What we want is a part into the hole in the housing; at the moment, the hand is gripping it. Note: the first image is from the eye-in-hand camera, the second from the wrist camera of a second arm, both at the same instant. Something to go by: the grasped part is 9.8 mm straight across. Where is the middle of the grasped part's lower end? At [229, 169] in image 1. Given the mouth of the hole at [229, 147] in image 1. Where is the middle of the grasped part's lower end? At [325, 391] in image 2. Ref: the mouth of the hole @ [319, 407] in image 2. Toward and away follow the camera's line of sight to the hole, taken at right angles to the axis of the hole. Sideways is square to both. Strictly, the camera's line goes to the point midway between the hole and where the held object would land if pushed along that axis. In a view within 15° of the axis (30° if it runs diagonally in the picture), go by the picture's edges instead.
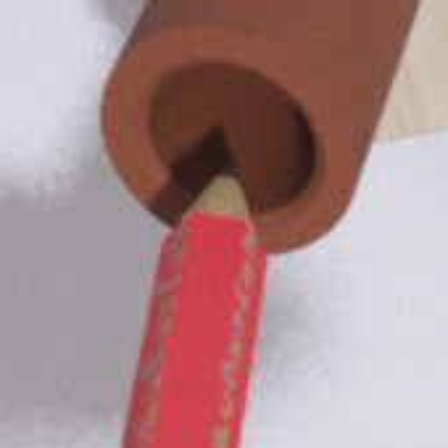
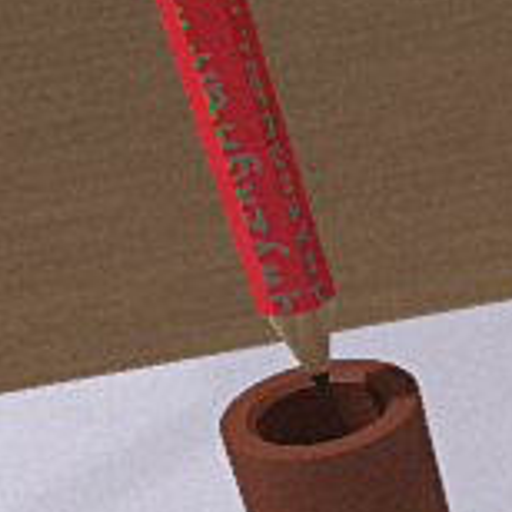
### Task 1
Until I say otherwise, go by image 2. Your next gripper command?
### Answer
Swing the part's back end 8 deg towards the camera, pivoting on its leading end. Then guide it straight in.
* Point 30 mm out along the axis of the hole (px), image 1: [145, 346]
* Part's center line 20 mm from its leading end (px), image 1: [204, 310]
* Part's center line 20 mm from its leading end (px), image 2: [277, 239]
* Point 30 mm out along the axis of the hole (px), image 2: [255, 183]
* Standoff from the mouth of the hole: 1.4 mm
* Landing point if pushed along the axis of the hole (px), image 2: [327, 401]
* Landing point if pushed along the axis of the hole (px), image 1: [233, 161]
